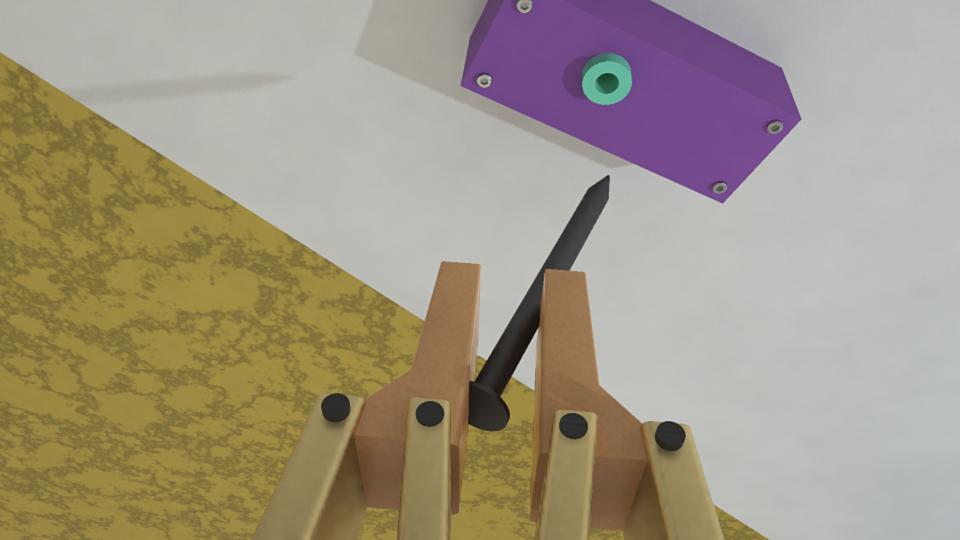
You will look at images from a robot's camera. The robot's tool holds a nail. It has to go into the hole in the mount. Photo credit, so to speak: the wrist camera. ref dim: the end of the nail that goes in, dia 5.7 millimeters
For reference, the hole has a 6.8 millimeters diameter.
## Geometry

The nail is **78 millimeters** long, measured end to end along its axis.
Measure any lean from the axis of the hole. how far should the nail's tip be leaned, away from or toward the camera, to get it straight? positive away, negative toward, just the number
-5°
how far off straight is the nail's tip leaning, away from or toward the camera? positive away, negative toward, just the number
+5°
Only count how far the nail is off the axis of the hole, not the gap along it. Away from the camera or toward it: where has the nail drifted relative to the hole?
Away from it
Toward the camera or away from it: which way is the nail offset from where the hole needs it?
Away
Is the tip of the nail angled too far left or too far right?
Too far right
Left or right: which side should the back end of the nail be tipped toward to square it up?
Right
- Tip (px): (608, 176)
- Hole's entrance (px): (607, 83)
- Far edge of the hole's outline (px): (607, 93)
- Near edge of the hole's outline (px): (606, 73)
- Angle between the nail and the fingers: 20°
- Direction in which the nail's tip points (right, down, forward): [0.42, -0.63, 0.65]
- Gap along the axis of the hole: 41.6 mm
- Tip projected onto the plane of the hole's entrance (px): (603, 87)
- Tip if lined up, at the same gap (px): (612, 171)
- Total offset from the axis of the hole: 1.7 mm
